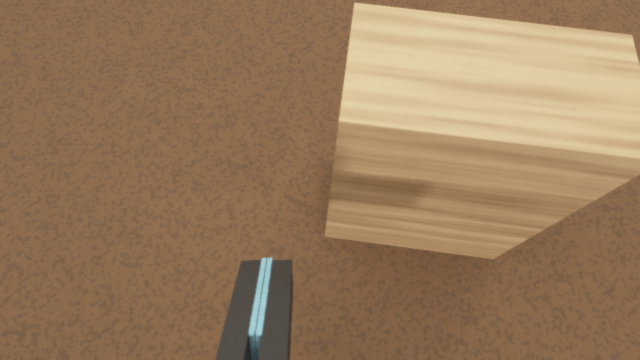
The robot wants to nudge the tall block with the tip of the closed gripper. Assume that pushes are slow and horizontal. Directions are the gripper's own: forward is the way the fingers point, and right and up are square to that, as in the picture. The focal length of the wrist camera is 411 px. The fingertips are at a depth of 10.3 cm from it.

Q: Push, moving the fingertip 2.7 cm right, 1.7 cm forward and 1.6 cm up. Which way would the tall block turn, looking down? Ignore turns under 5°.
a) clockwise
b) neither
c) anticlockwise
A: a

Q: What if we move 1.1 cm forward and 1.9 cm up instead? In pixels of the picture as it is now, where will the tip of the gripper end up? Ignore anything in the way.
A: (268, 187)
